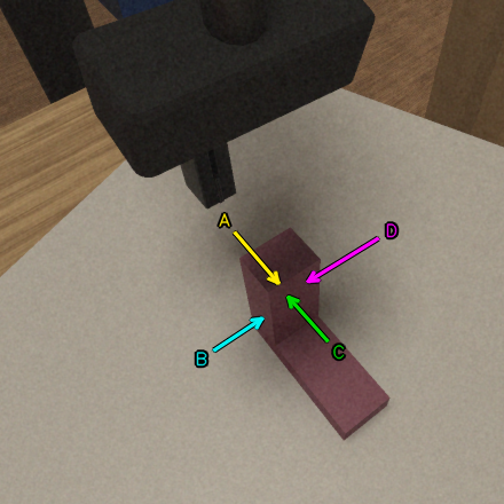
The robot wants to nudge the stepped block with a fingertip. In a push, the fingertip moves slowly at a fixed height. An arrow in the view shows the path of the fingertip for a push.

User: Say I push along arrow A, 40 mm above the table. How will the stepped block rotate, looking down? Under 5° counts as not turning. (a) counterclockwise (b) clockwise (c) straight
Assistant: c
